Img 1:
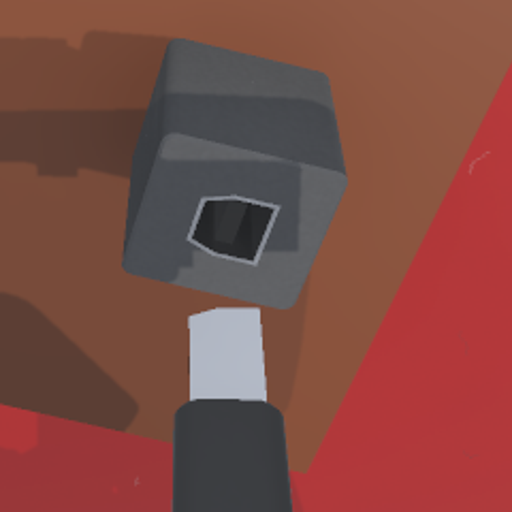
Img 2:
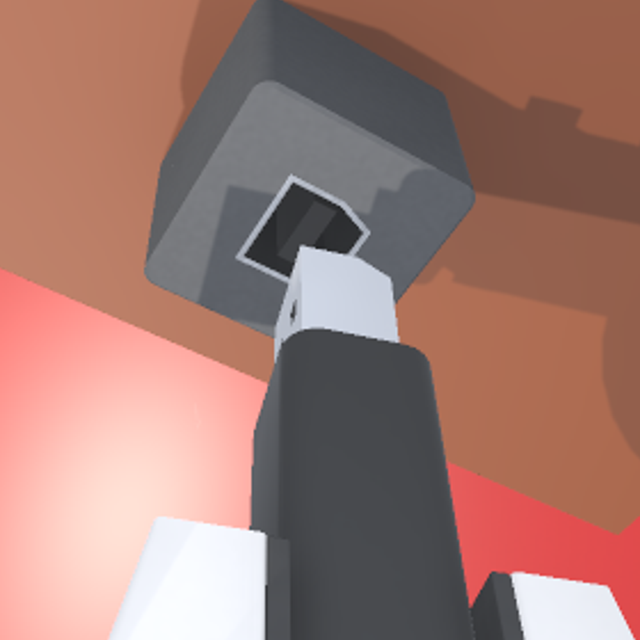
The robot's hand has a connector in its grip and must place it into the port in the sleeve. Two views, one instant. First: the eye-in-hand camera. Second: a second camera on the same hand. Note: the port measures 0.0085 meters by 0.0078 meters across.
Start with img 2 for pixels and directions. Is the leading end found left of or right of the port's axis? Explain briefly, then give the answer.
Leading end at (333, 296), port at (306, 239)
Gap along the axis ≈ 12.1 mm
Pushed straight in, it lands at (326, 213)
Its miss has a component of 21.6 px right
Scale that way ≈ 11.67 px/mm
Offset = 21.6 / 11.67 = 1.9 mm
Answer: right
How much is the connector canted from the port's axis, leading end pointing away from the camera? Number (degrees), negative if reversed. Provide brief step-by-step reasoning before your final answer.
Leading end at (333, 296)
30 mm back along its center line: (351, 618)
If it were straight, that would be at (361, 617)
The difference has a component of 0.2 px farther from the camera
At about 11.55 px/mm, that's 0.2 / 11.55 = 0.0 mm
Its back end leans asin(0.0 / 30) = 0° that way
Answer: 0
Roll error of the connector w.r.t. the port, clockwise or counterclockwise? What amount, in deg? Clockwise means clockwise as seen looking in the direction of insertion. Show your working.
Across its leading end, its midline runs from (287, 286) to (379, 305)
Matched to the port, that would run from (292, 276) to (374, 315)
So it's rolled about 16° counterclockwise
Answer: counterclockwise, 16°
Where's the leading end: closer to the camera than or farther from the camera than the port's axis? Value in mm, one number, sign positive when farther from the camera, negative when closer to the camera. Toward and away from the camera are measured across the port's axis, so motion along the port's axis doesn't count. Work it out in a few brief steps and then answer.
Img 2: leading end at (333, 296), port at (306, 239)
Img 1: leading end at (224, 333), port at (231, 227)
Let g be the gap along the axis, d the offset away from img 2's camera, and s the offset to the right in img 2
s ≈ 1.9 mm
In img 2 it looks 4.4 mm out along the axis: 0.54 g + 0.84 d - 0.02 s = 4.4
In img 1 it looks 10.6 mm out along the axis: 0.7 g - 0.68 d + 0.21 s = 10.6
Solving: g = 12.1 mm, d = -2.5 mm
Answer: -2.5
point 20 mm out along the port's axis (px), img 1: (235, 381)
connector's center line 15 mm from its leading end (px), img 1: (229, 471)
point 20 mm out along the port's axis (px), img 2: (315, 389)
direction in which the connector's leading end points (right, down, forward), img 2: [-0.01, -0.62, 0.79]
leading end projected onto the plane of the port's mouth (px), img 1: (222, 246)
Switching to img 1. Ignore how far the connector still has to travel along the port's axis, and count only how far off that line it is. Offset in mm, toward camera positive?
-2.9 mm
